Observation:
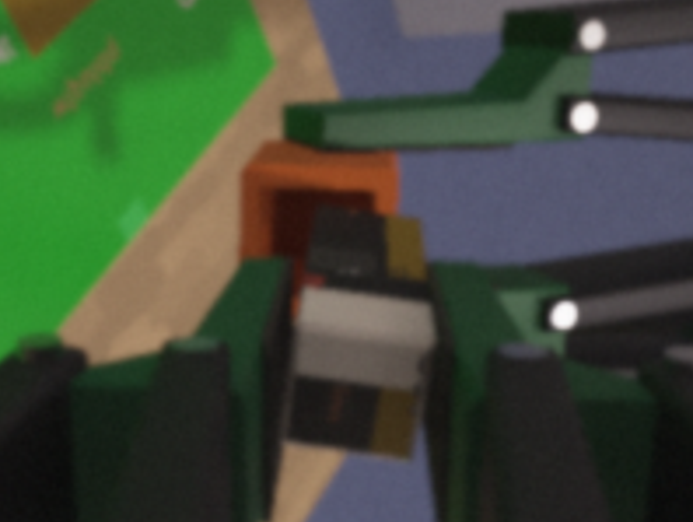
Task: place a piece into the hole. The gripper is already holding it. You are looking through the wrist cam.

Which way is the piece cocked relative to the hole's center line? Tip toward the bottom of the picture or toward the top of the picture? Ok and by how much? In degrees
Up, 5 degrees
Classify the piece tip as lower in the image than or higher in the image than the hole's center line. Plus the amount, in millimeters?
Lower, 0.5 mm
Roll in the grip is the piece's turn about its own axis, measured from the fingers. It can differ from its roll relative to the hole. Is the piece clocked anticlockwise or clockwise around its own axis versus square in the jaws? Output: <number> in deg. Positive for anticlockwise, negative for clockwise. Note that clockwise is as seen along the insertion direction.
-7
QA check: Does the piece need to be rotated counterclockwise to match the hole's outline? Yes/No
Yes
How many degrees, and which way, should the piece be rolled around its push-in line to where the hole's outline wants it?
6° counterclockwise.
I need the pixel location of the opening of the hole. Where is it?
x=316, y=244
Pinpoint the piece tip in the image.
x=361, y=258
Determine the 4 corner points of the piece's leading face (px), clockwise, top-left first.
x=322, y=208, x=414, y=221, x=399, y=307, x=310, y=294
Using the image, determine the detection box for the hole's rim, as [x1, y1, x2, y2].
[259, 186, 376, 301]
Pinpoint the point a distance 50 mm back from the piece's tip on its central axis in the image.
x=355, y=388
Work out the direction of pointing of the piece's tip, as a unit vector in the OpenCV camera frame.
[0.10, -0.37, 0.92]
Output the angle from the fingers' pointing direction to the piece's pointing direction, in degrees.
5 degrees
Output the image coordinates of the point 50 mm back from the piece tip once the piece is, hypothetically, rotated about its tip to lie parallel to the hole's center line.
x=355, y=352
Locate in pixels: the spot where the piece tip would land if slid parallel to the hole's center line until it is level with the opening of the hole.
x=361, y=248
